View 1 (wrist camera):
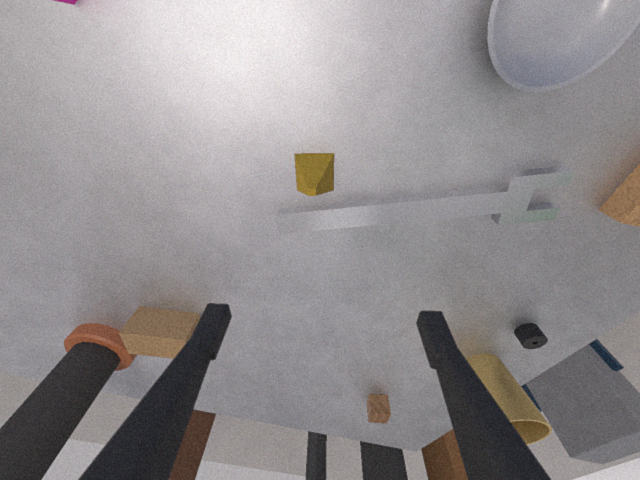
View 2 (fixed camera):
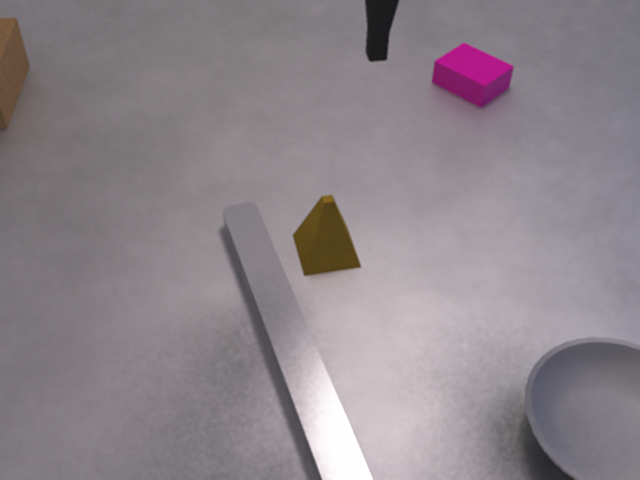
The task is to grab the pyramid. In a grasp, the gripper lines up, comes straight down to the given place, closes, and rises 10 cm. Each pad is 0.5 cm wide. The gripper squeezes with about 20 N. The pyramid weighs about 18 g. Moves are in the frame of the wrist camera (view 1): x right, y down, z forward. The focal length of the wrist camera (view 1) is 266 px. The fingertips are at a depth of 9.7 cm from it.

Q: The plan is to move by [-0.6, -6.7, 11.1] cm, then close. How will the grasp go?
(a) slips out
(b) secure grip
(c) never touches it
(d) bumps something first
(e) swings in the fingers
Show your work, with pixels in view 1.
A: Open fingertips: [270, 187] and [357, 190]
Their height above the table: 3.5 cm
Way in: clear.
The fingers overlap it by 0.7 cm from their tips.
Width at the pads: 1.0 cm
Once gripped, the pads press on it about 20° from head-on.
Weight: about 18 g
Center of mass: [314, 177], 0.0 cm horizontally from the middle of where it's gripped
The pads can hold that.
Answer: b

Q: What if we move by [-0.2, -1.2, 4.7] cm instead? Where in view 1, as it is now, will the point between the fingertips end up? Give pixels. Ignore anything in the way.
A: [317, 268]

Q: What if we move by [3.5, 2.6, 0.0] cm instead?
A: [418, 385]
